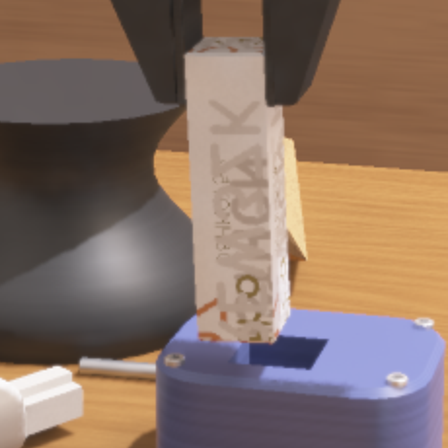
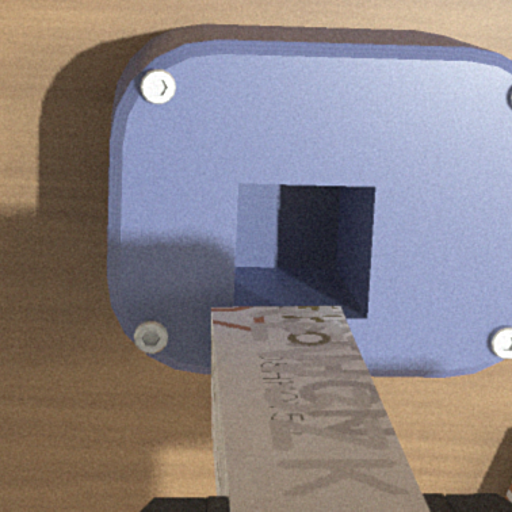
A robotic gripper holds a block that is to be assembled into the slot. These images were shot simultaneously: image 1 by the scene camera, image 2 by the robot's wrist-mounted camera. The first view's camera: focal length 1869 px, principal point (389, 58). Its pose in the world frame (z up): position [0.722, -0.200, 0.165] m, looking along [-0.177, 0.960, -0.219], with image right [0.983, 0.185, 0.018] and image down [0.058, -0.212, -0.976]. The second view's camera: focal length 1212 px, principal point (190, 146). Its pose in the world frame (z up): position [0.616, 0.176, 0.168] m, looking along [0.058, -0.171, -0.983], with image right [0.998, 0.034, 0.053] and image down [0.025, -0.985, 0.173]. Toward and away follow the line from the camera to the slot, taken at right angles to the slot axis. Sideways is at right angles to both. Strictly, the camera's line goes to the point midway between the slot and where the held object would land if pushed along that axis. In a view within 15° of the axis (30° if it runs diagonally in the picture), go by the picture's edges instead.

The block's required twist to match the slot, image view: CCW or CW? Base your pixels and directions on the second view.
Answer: CW

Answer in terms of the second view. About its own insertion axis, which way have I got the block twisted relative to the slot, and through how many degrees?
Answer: Counterclockwise, through 2 degrees.

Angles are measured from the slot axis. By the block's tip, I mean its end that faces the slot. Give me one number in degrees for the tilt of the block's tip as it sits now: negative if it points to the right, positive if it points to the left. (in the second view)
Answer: -2°

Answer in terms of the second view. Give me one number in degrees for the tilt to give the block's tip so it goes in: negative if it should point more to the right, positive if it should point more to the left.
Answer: +2°

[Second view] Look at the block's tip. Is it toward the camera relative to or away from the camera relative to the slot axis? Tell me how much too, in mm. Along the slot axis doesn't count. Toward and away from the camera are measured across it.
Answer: Away, 9 mm
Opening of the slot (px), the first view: (279, 350)
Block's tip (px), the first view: (244, 329)
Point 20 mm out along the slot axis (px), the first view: (279, 254)
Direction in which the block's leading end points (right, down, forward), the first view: [0.02, 0.98, 0.22]
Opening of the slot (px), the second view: (303, 252)
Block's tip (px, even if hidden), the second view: (274, 366)
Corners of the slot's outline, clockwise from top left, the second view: (238, 183), (375, 186), (367, 319), (232, 316)
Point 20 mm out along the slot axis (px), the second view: (331, 301)
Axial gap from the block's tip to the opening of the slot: 8 mm
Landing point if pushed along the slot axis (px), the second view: (266, 342)
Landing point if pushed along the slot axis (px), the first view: (244, 370)
